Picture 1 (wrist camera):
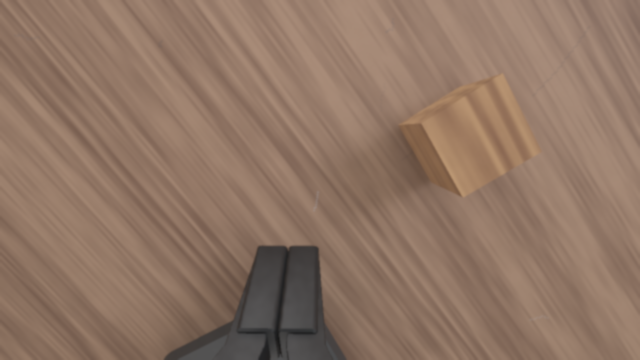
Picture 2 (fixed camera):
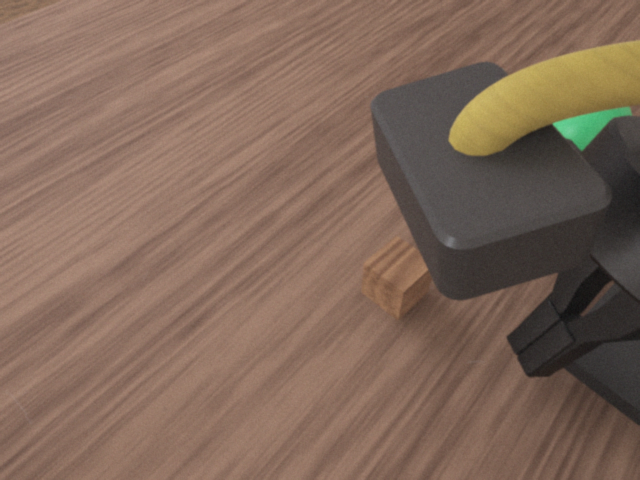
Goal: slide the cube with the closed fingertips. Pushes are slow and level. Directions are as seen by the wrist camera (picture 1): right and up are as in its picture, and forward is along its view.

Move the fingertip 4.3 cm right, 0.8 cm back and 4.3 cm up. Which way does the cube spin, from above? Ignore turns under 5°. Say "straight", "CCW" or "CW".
CW

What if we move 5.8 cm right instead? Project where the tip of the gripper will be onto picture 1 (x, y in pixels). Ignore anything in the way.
(472, 259)

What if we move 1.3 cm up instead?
(289, 218)

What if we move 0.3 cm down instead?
(289, 270)
